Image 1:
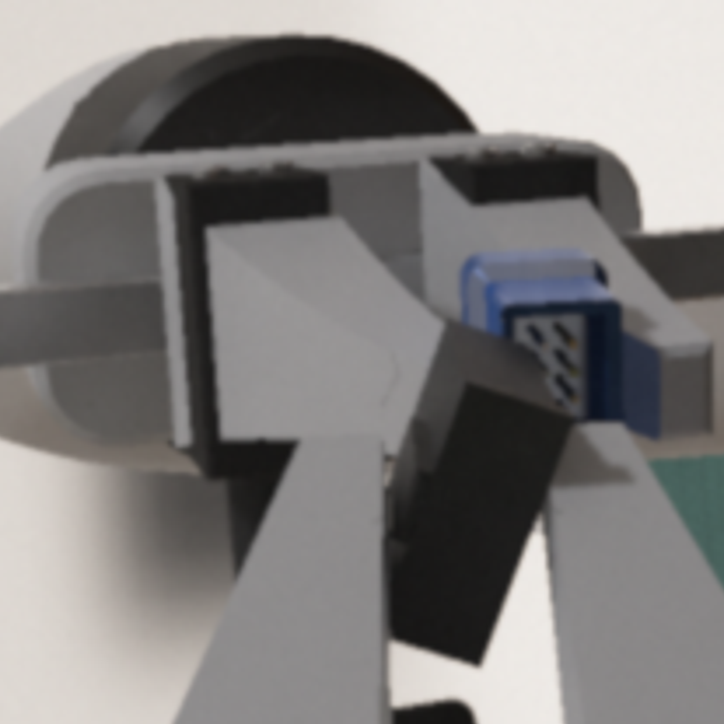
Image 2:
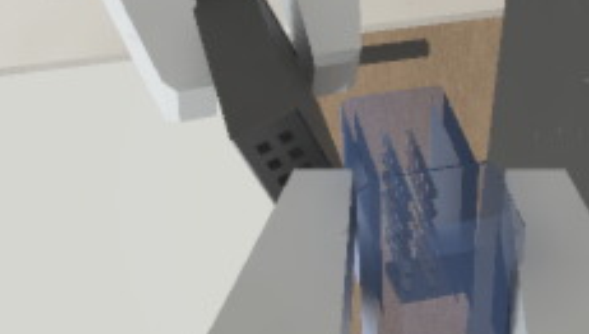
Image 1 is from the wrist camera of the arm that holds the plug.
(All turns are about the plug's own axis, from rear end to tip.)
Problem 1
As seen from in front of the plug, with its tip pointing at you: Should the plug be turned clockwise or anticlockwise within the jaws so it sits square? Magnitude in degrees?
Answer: Clockwise, 22°

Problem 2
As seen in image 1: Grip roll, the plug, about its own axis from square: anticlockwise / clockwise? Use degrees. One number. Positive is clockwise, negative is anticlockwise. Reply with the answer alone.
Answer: 22

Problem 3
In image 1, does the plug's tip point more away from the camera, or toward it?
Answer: Away
